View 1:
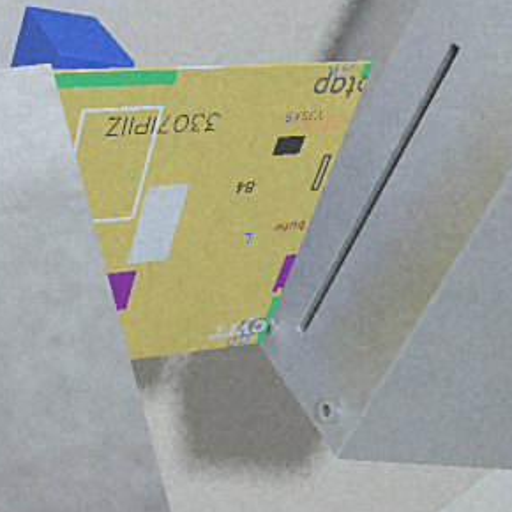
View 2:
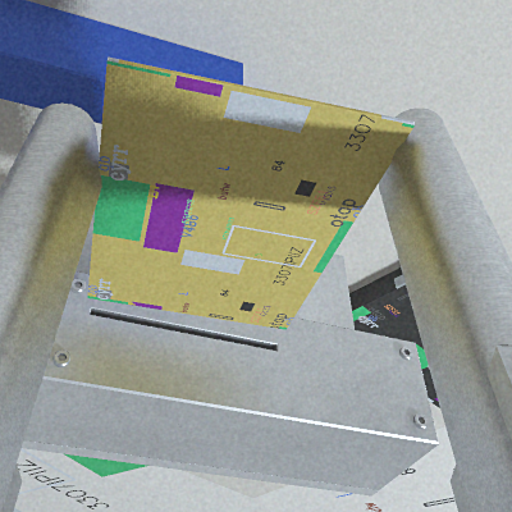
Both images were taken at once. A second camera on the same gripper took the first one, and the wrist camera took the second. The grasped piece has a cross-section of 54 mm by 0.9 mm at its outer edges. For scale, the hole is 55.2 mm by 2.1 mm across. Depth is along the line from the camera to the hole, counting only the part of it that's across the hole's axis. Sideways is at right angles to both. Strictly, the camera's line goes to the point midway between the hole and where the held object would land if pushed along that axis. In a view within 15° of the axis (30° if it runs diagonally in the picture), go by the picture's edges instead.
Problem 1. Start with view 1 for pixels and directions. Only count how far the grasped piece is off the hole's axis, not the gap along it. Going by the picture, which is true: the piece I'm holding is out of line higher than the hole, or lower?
lower
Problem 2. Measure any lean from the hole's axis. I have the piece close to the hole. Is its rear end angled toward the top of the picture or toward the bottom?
Bottom
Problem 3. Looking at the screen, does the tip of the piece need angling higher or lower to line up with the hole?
Lower
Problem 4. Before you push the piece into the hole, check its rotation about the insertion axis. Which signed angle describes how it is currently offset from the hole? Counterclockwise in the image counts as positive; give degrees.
-2°
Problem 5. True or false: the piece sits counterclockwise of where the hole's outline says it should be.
False.
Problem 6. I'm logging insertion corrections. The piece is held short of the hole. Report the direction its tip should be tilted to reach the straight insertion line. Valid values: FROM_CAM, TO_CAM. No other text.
TO_CAM
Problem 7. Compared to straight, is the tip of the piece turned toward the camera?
No
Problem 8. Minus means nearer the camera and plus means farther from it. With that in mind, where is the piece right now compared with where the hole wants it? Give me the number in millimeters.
-0.6 mm
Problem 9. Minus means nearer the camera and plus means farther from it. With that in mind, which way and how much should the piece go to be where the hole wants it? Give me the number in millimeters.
+0.6 mm
